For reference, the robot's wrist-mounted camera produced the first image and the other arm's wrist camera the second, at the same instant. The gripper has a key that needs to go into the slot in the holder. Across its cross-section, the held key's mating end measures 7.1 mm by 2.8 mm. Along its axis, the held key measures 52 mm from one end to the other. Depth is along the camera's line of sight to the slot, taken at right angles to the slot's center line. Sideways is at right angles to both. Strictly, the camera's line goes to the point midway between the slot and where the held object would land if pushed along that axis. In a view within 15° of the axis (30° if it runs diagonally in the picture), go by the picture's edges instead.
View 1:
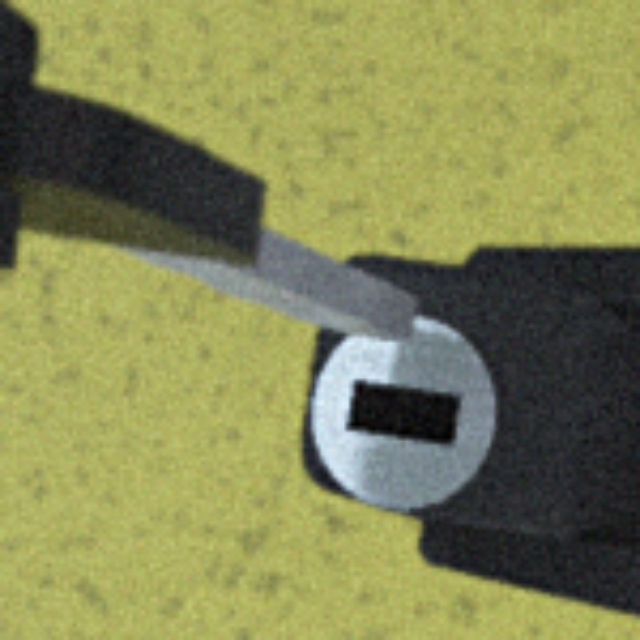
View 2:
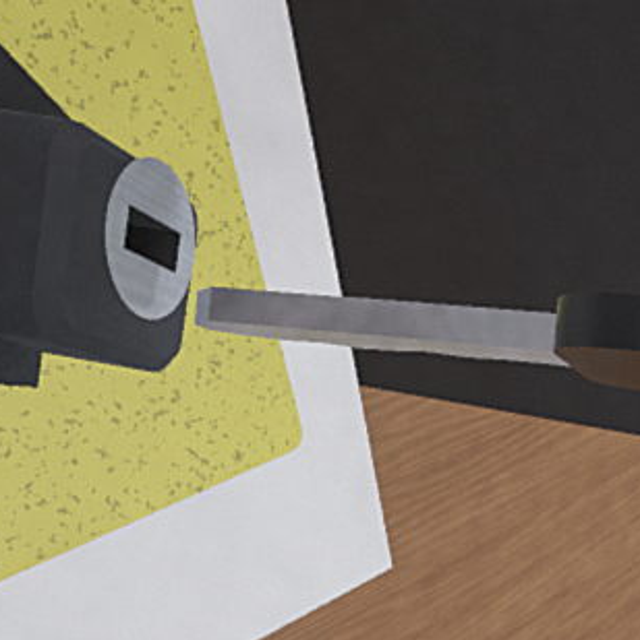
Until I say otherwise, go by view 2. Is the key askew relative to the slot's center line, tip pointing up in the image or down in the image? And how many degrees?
down, 4.4°
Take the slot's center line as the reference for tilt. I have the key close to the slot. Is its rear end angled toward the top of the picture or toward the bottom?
Top
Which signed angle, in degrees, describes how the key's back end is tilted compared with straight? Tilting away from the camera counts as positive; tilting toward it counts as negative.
-4.8°
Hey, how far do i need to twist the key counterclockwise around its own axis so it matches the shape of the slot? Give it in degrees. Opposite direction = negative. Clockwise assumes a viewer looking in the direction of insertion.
-0.1
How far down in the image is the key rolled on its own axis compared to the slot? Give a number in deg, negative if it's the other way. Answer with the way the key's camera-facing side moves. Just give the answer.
0.1
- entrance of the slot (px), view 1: (404, 412)
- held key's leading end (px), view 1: (379, 318)
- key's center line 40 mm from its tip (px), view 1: (27, 171)
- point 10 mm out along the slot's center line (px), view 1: (328, 381)
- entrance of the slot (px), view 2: (153, 240)
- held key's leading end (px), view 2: (203, 311)
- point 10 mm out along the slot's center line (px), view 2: (263, 258)
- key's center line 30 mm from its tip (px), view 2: (539, 339)
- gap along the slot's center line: 5 mm
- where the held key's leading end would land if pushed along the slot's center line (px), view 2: (143, 300)
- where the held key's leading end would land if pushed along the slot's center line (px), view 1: (418, 338)
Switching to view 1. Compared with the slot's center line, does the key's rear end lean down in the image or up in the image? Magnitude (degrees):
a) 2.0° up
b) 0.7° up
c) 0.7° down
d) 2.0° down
d
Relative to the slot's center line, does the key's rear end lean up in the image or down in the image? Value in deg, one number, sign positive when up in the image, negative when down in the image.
-2.0
